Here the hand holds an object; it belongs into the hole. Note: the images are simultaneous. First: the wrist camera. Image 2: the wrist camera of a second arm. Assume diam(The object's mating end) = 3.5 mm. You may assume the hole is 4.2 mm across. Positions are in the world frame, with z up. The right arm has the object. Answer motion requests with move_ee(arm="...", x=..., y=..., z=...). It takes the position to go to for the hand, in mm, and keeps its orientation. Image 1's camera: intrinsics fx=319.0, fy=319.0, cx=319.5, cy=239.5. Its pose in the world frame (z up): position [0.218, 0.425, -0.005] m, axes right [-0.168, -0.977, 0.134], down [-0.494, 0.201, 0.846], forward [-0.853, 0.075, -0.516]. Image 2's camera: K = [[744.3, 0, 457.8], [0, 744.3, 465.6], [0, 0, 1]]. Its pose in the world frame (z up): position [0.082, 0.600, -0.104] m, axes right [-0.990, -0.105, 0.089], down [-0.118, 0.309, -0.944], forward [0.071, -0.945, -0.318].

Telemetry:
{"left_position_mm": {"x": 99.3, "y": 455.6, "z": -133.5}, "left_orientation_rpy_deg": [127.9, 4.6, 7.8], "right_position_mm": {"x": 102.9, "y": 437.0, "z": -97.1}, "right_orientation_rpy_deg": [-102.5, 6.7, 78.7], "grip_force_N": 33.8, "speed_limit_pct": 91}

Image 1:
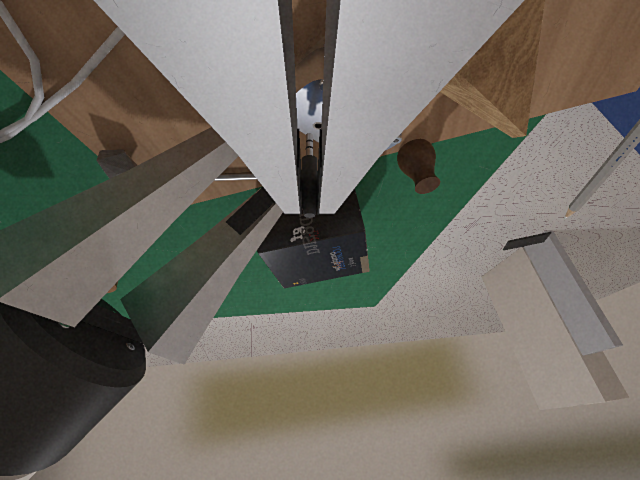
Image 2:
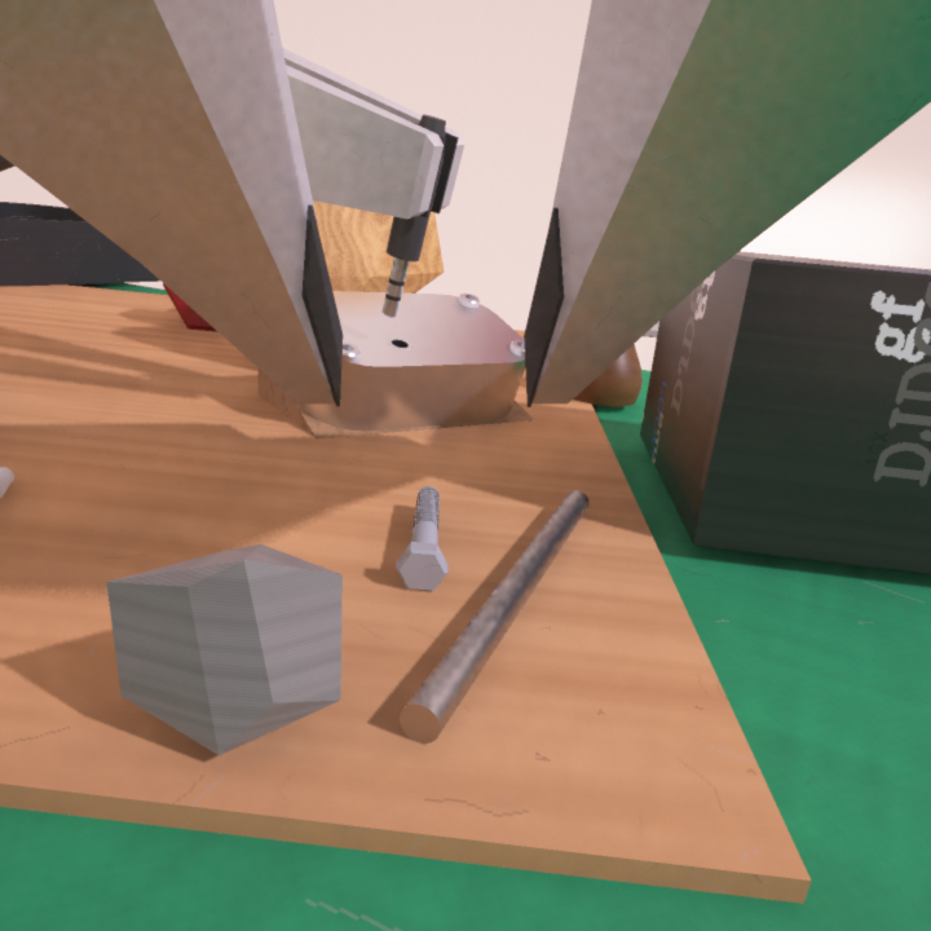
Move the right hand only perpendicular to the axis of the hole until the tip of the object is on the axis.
move_ee(arm="right", x=99.4, y=433.7, z=-97.0)

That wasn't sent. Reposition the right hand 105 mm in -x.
move_ee(arm="right", x=-2.1, y=437.0, z=-97.1)
